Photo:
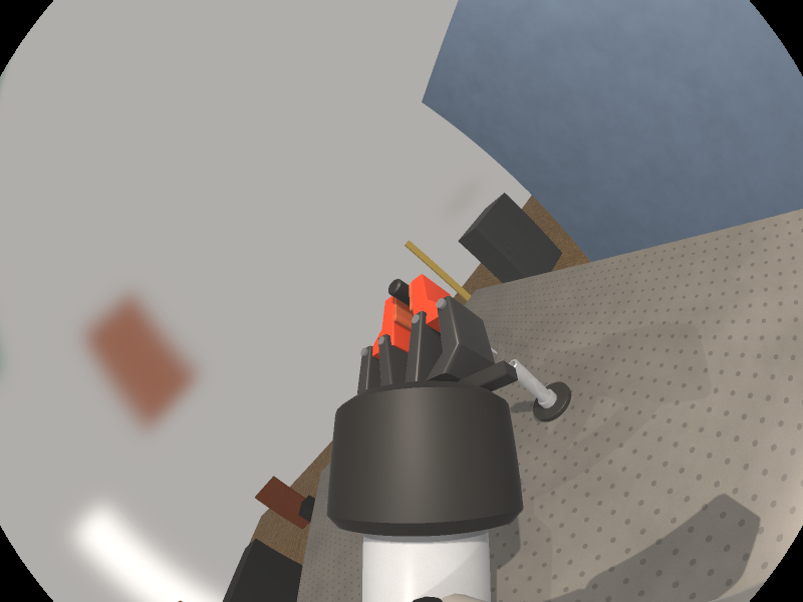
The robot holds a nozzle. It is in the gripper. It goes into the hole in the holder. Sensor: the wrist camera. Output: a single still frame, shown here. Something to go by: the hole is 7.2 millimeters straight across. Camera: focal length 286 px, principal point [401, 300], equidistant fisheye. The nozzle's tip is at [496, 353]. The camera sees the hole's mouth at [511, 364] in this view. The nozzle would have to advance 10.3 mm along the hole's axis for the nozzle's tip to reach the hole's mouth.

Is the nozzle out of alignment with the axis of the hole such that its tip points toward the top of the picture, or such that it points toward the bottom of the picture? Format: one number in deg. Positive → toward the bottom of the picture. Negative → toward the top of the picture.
-5
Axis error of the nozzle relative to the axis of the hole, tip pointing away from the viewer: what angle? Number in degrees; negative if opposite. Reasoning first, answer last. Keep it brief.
If it were straight, the nozzle would be seen about 64° from end-on
It's seen about 38° from end-on
Its tail end leans 64 - 38 = 26° toward the viewer, so its tip points away from the viewer
Answer: +26
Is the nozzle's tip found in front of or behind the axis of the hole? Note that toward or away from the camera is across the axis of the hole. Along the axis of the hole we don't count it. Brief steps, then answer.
Tip at [496, 353], hole at [511, 364]
Gap along the axis ≈ 10.3 mm
Pushed straight in, it lands at [505, 361]
Its miss has a component of 6.7 px away from the viewer
Scale that way ≈ 0.62 px/mm
Offset = 6.7 / 0.62 = 10.8 mm
Answer: behind
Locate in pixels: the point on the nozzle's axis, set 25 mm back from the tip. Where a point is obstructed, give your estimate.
[478, 341]
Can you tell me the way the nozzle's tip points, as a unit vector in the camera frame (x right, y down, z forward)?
[0.73, 0.45, 0.51]
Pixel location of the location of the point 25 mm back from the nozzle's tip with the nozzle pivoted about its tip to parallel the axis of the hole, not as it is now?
[474, 332]
